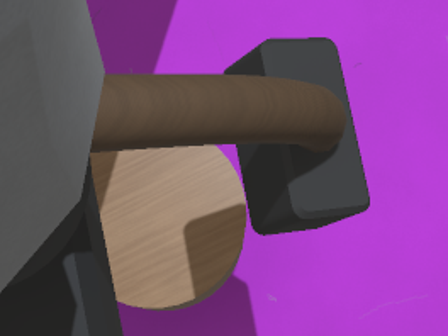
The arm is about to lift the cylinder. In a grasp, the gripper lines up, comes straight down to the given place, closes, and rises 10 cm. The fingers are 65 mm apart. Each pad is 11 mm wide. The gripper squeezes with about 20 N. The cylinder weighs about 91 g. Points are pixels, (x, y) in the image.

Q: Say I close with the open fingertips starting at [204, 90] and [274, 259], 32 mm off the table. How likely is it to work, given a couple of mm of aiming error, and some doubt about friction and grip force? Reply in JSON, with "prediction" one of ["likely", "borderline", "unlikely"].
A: {"prediction": "unlikely"}
